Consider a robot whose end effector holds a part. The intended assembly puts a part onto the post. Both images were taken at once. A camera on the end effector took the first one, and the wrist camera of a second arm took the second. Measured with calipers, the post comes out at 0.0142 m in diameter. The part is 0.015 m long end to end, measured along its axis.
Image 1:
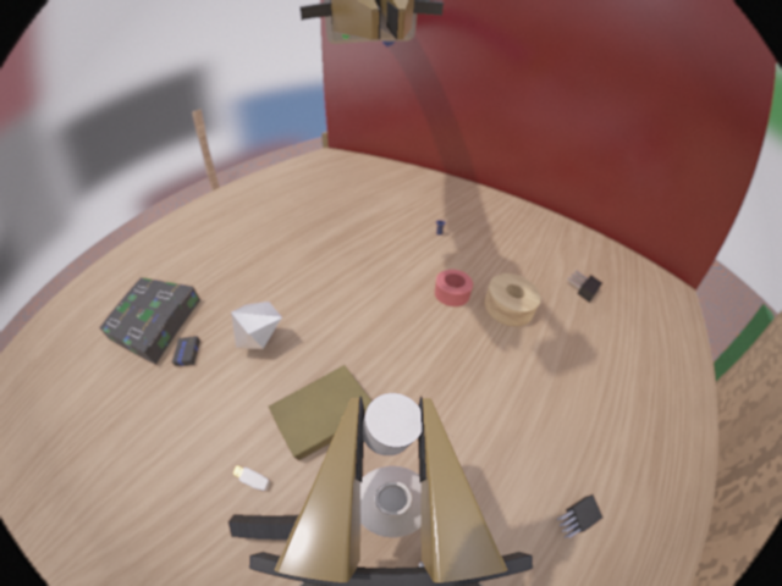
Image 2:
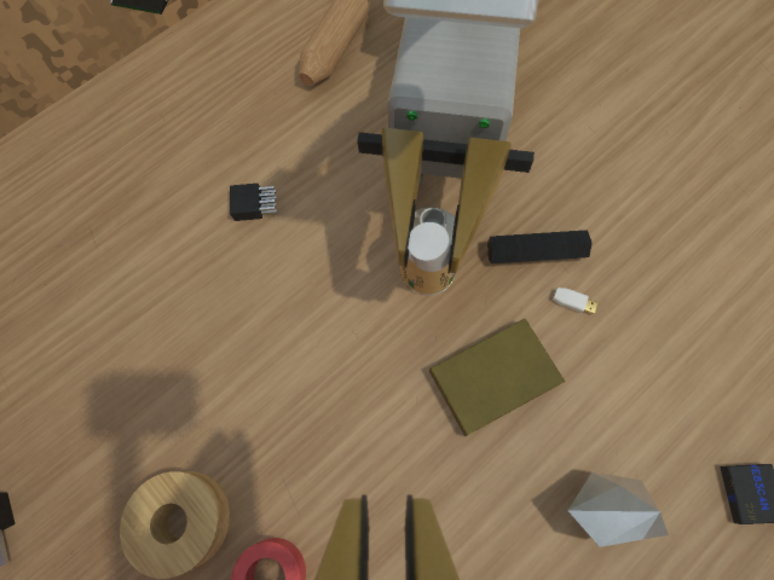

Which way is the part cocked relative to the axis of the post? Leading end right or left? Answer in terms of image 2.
right

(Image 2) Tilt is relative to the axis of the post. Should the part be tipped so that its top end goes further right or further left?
right

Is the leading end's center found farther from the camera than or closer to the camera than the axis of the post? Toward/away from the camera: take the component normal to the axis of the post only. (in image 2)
closer

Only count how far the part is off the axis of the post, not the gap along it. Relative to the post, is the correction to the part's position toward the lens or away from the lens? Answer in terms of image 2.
Away from the lens
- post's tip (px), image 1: (393, 498)
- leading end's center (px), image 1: (387, 432)
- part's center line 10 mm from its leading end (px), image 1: (392, 423)
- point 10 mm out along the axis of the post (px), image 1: (393, 496)
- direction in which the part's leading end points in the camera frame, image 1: [-0.19, 0.72, 0.67]
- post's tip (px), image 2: (433, 219)
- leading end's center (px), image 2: (432, 253)
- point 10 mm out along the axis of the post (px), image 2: (434, 210)
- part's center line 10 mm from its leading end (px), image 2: (429, 245)
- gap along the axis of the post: 13 mm
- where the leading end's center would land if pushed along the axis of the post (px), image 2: (431, 263)
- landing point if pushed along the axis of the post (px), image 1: (387, 441)

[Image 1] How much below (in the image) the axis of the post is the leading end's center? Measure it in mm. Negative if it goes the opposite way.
-24

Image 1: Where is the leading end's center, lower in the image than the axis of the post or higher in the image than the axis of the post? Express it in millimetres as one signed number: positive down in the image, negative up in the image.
-24
